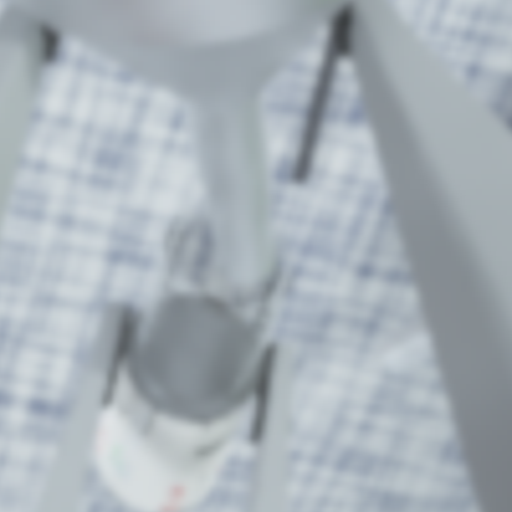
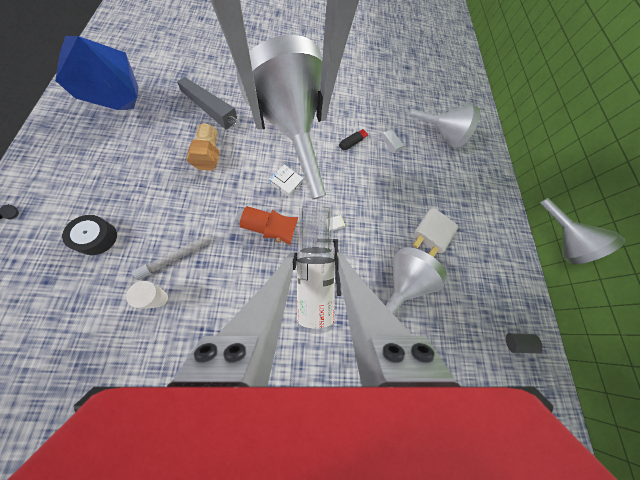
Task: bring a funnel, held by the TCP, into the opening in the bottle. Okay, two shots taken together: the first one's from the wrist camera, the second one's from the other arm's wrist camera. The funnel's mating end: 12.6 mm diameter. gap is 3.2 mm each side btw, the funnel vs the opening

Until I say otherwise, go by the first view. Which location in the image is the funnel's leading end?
[247, 259]

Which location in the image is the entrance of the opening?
[229, 257]

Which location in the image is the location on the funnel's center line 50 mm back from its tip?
[215, 44]

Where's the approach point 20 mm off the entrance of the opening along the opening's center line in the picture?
[252, 193]

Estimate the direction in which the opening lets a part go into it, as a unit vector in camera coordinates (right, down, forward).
[-0.16, 0.69, 0.70]

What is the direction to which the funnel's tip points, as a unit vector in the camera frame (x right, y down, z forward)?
[0.12, 0.78, 0.62]

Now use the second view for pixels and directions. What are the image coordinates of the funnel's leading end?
[319, 197]

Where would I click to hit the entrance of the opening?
[315, 207]

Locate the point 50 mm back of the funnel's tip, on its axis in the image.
[297, 125]

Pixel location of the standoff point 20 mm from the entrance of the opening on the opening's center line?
[315, 178]

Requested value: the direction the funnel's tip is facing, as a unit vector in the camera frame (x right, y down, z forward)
[0.30, 0.95, 0.04]

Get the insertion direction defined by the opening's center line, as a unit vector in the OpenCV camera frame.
[0.00, 0.99, 0.12]

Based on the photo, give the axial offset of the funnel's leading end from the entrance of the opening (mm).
7 mm

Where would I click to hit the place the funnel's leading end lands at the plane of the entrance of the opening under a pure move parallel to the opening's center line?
[319, 207]

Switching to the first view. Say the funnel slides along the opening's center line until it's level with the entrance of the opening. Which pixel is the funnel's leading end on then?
[239, 279]

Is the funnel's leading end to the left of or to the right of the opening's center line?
Right

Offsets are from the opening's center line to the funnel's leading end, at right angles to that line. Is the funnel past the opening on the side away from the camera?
No

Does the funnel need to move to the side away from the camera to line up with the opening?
Yes

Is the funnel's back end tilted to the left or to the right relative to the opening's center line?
Left
